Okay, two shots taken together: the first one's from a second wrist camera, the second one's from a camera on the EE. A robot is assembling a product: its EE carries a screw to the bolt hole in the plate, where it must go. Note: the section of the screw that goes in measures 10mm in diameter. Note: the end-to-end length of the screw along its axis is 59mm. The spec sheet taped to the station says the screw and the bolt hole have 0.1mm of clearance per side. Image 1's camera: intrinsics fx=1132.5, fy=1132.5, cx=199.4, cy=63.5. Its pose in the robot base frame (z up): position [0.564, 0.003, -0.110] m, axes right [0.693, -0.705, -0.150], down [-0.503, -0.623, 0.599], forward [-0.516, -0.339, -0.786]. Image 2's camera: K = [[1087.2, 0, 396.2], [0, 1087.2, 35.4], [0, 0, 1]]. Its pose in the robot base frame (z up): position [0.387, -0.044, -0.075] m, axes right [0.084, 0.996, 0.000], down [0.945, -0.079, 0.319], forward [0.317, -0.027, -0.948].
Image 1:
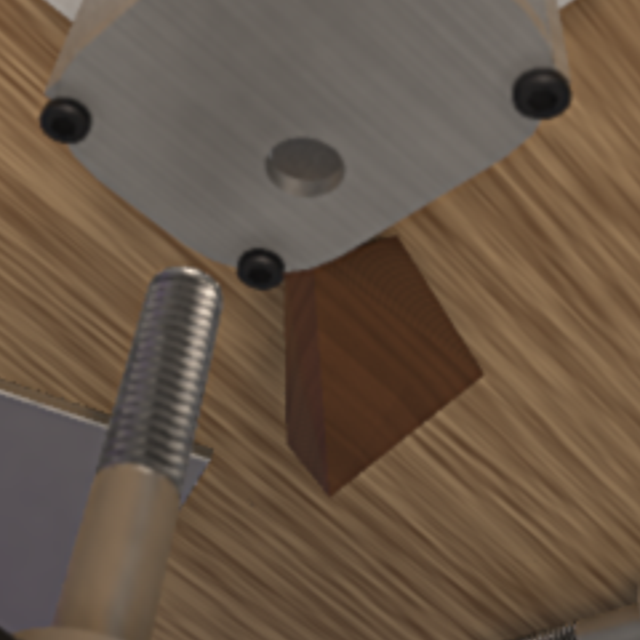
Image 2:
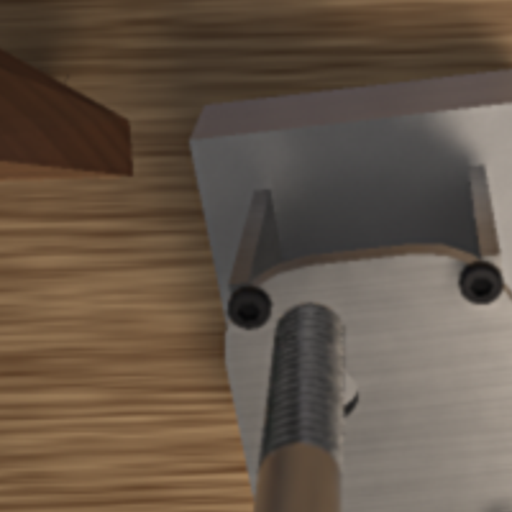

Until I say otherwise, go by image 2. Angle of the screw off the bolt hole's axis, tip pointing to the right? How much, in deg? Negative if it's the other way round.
-2
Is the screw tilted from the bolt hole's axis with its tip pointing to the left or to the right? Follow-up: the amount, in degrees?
left, 2 degrees
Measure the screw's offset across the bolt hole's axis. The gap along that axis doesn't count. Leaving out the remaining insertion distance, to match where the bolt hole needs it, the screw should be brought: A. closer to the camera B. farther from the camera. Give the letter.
B
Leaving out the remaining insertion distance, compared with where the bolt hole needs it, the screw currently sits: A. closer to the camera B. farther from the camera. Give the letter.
A
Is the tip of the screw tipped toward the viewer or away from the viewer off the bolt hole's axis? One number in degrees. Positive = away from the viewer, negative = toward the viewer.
0
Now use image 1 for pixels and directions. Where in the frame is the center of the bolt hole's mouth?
(304, 168)
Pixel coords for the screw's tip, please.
(186, 291)
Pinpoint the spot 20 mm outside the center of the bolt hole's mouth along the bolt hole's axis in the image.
(291, 286)
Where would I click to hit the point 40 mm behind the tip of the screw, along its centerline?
(113, 585)
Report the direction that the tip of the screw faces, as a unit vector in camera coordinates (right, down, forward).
[0.17, -0.58, 0.80]
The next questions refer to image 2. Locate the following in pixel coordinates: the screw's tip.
(309, 331)
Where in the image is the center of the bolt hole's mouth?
(325, 394)
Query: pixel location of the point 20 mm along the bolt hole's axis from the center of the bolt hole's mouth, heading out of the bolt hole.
(316, 486)
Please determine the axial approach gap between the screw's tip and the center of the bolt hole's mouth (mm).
11 mm
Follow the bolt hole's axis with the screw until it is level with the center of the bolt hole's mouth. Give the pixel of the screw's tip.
(315, 288)
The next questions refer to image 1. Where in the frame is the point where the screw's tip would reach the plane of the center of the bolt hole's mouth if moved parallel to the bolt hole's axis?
(199, 229)
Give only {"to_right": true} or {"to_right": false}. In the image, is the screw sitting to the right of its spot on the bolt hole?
{"to_right": false}
